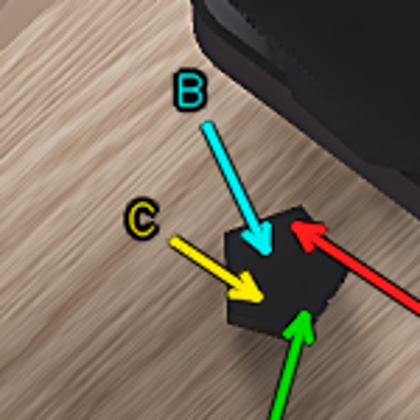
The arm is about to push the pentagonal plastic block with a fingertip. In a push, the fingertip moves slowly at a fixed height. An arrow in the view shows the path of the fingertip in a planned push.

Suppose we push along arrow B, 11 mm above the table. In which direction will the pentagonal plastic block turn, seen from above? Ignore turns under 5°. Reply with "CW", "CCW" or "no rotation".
no rotation
